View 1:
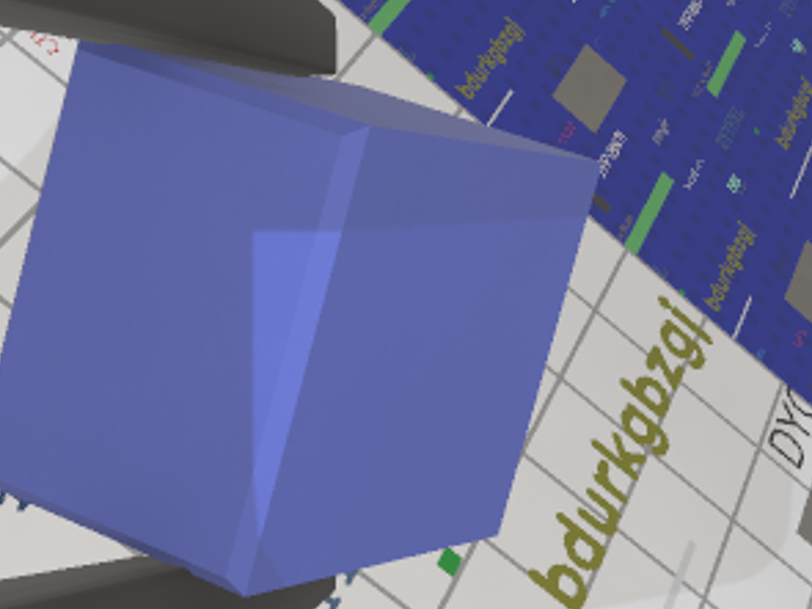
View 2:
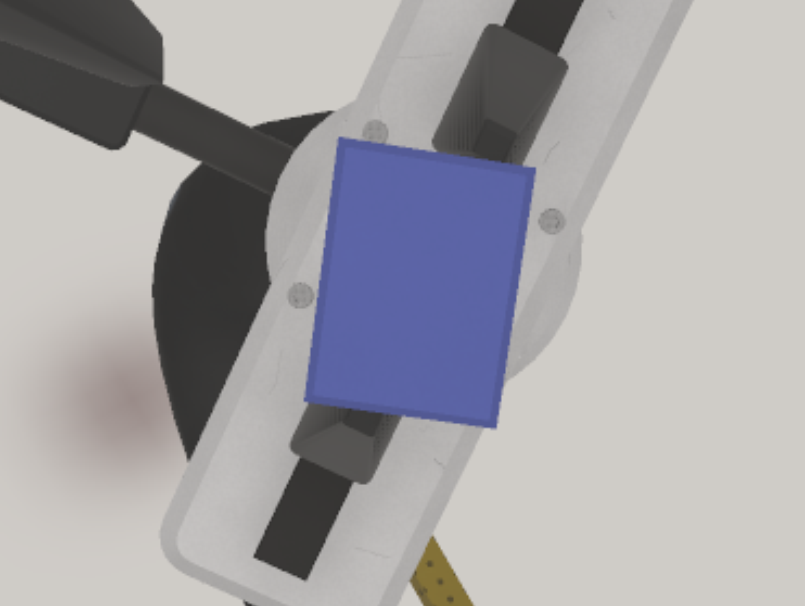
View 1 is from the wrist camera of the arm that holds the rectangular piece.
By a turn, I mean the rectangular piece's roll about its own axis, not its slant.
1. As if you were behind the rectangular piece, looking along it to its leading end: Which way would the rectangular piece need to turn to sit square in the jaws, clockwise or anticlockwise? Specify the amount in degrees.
Anticlockwise, 17°

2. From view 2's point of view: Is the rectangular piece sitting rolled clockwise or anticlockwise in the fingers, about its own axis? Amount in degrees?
Anticlockwise, 17°

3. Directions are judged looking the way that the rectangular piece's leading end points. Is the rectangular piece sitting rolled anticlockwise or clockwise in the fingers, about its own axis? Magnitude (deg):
Clockwise, 17°
